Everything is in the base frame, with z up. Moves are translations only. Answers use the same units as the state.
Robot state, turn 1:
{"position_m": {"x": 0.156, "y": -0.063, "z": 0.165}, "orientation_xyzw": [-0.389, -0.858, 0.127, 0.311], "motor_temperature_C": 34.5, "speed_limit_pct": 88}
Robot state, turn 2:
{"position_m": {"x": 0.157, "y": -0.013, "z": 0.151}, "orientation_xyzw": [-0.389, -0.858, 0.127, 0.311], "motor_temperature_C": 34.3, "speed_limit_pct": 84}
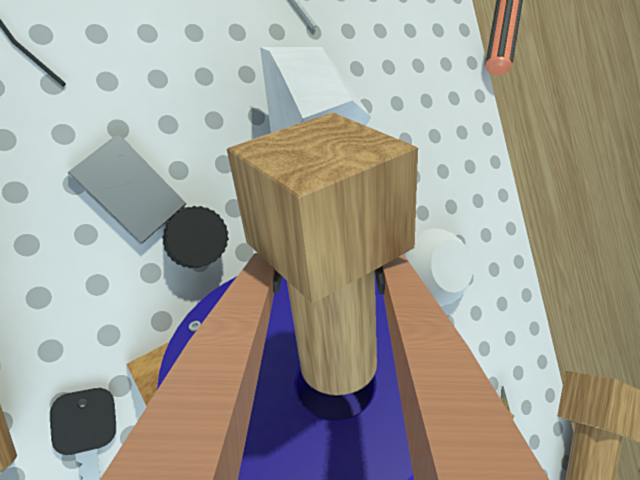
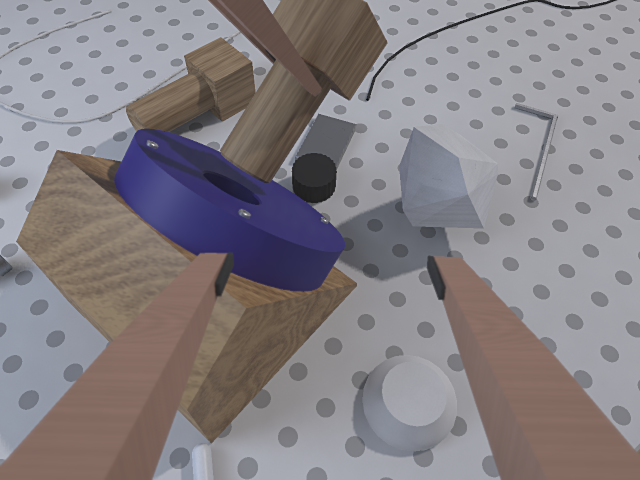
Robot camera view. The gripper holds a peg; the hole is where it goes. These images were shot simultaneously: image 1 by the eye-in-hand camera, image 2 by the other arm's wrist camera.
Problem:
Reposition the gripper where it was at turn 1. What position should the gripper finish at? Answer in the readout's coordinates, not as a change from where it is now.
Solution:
{"x": 0.156, "y": -0.063, "z": 0.165}

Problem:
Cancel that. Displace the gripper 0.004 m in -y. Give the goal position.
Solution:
{"x": 0.157, "y": -0.017, "z": 0.151}
